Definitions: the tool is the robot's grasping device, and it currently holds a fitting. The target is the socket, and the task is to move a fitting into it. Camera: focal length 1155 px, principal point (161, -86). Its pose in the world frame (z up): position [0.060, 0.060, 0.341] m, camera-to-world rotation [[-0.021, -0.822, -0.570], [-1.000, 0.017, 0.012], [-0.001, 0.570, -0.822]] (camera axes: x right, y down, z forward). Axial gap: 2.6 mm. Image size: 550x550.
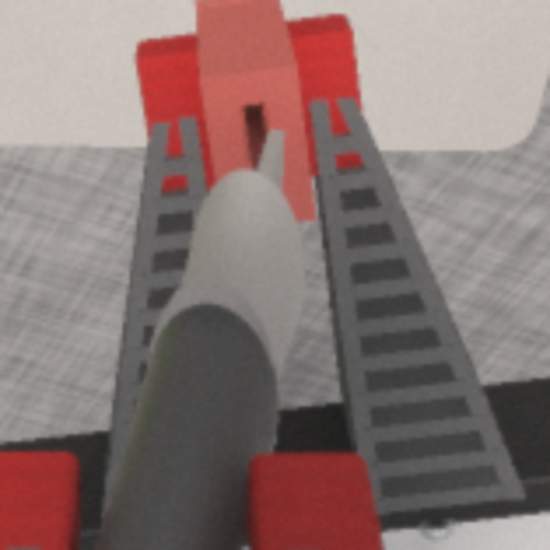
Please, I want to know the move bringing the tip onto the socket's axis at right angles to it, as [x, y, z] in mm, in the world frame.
[1.0, 1.8, -0.3]
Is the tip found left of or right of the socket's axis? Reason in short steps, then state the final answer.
Tip at (276, 169), socket at (259, 150)
Gap along the axis ≈ 2.6 mm
Pushed straight in, it lands at (274, 158)
Its miss has a component of 13.8 px right
Scale that way ≈ 8.6 px/mm
Offset = 13.8 / 8.6 = 1.6 mm
Answer: Right
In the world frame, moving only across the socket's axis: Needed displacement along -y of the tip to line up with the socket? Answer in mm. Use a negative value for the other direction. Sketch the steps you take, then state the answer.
Move right ≈ -1.6 mm, along [0.14, -0.99, -0.05]
Move farther from the camera ≈ -1.3 mm, along [-0.94, -0.15, 0.30]
y: -1.6 × -0.99 + -1.3 × -0.15 = 1.8 mm
Answer: -1.8
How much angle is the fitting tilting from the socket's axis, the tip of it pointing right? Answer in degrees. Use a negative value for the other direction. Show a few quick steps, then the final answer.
Tip at (276, 169)
50 mm back along its center line: (178, 515)
If it were straight, that would be at (336, 513)
The difference has a component of 157.2 px left
At about 13.51 px/mm, that's 157.2 / 13.51 = 11.6 mm
Its rear end leans asin(11.6 / 50) = 13° that way, so its tip points right
Answer: +13
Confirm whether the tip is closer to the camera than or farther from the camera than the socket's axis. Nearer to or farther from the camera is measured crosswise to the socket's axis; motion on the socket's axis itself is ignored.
Farther
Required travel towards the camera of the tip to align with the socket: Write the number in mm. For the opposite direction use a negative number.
+1.3
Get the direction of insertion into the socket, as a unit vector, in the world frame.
[-0.31, 0.00, -0.95]
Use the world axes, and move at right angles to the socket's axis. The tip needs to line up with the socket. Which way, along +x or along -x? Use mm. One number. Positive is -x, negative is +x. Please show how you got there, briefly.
Move right ≈ -1.6 mm, along [0.14, -0.99, -0.05]
Move farther from the camera ≈ -1.3 mm, along [-0.94, -0.15, 0.30]
x: -1.6 × 0.14 + -1.3 × -0.94 = 1.0 mm
Answer: -1.0
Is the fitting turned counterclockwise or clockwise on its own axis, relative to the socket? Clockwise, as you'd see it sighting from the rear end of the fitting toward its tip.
Clockwise
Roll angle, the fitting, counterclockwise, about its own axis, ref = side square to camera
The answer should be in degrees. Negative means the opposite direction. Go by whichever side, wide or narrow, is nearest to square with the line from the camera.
+12
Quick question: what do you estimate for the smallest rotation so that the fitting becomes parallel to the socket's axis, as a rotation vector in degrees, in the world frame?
[13, 2, -4]
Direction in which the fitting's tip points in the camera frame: [0.24, -0.31, 0.92]
